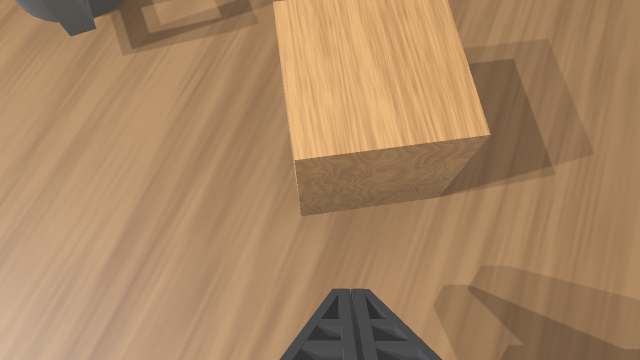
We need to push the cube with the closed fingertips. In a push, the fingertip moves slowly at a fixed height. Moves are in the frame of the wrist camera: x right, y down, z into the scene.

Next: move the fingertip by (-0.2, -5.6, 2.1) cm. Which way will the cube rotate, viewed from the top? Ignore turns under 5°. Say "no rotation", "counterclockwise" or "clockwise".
clockwise
